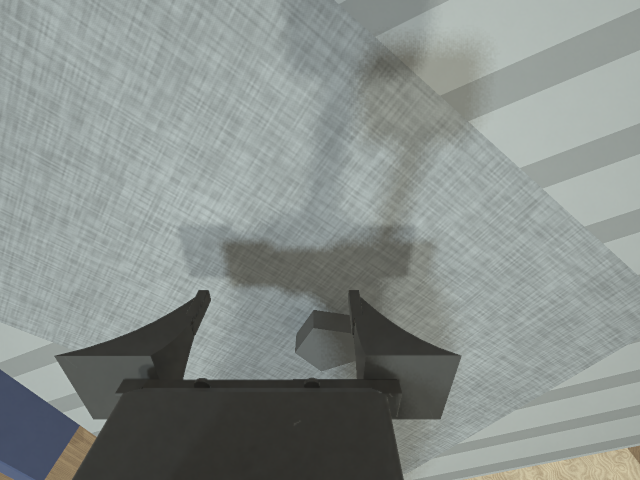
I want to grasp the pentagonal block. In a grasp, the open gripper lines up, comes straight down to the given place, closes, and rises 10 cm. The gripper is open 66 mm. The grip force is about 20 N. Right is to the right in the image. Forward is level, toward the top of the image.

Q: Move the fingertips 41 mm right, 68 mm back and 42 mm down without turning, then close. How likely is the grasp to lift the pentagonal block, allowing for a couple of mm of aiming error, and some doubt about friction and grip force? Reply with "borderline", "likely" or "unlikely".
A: unlikely

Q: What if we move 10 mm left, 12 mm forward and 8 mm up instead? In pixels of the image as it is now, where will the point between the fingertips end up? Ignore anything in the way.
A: (252, 286)

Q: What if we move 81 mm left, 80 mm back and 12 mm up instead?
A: (144, 417)

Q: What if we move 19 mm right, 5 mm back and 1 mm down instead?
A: (318, 301)

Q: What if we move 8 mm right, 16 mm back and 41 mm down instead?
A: (301, 271)

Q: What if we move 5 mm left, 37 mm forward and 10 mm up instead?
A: (256, 238)
